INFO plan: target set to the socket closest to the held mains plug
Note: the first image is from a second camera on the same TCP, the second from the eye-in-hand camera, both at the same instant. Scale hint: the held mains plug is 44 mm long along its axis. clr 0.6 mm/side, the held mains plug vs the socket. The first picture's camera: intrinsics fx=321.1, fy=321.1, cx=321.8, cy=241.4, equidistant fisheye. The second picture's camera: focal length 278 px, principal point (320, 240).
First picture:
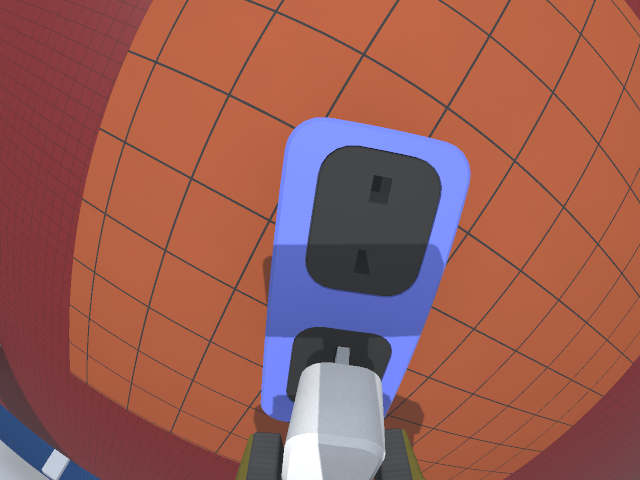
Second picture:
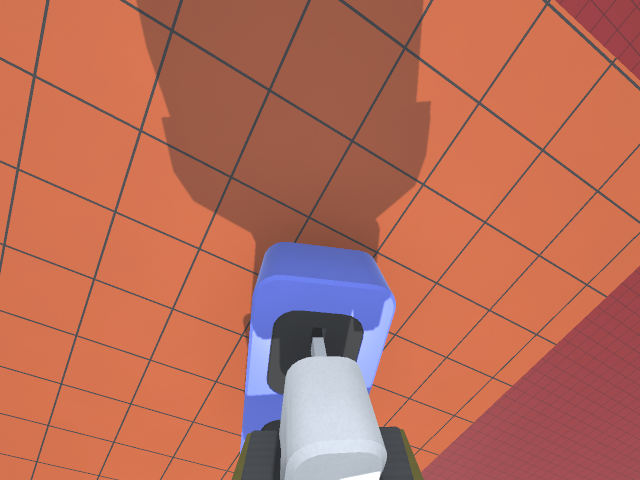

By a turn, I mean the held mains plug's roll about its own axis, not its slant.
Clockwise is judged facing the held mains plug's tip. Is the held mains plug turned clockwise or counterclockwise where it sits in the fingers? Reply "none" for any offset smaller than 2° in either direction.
Counterclockwise

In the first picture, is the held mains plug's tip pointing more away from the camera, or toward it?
Away
